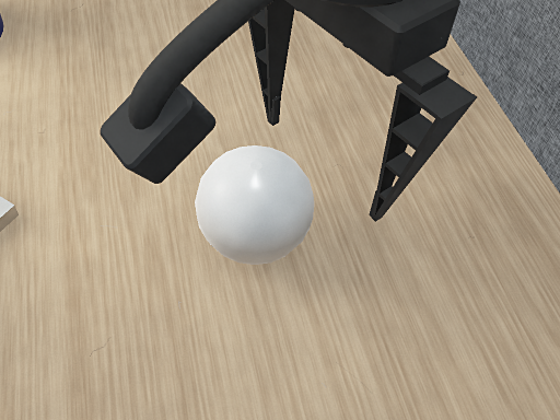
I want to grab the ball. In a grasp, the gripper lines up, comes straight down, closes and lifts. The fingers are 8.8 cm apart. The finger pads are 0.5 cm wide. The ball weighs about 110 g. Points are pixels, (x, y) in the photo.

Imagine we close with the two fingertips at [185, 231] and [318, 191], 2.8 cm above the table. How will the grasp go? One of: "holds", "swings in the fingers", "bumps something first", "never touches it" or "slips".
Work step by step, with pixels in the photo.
Way in: clear.
The fingers overlap it by 4.3 cm from their tips.
Width at the pads: 7.1 cm
Once gripped, the pads press on it head-on.
Weight: about 110 g
Center of mass: [254, 204], 0.2 cm horizontally from the middle of where it's gripped
The pads can hold that.
Answer: holds
